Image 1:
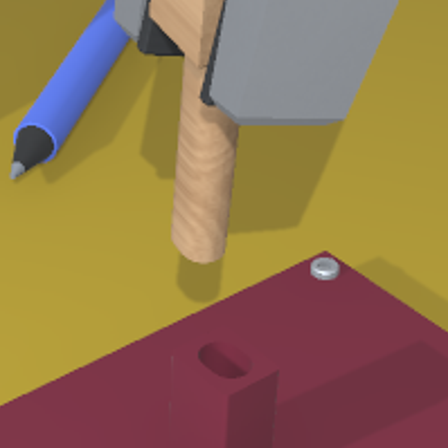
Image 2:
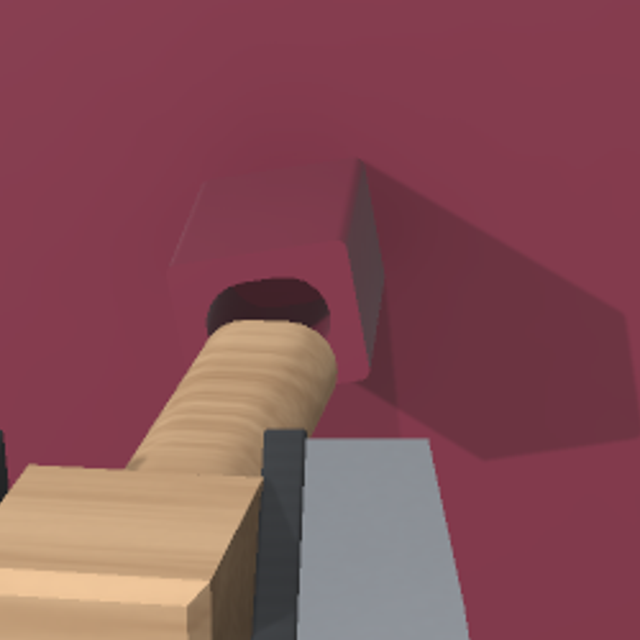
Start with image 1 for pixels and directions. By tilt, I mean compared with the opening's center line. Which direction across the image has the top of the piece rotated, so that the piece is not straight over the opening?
Right
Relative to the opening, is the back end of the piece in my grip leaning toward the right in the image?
Yes
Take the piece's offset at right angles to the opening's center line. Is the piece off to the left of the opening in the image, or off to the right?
It's off to the left.
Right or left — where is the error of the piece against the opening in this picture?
Left
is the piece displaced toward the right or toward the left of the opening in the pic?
toward the left
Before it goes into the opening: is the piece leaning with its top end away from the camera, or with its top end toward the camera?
toward
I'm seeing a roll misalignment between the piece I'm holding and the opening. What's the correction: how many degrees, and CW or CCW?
10° CCW
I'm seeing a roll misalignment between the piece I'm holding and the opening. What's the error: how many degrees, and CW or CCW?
10° CW
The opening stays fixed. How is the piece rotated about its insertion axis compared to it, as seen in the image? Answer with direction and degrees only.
clockwise 10 degrees
